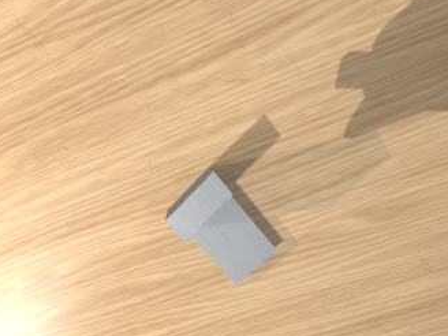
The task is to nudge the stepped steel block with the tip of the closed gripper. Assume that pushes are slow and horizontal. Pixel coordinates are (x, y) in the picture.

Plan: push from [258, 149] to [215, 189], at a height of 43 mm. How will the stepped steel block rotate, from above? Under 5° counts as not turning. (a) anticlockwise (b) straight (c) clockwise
a
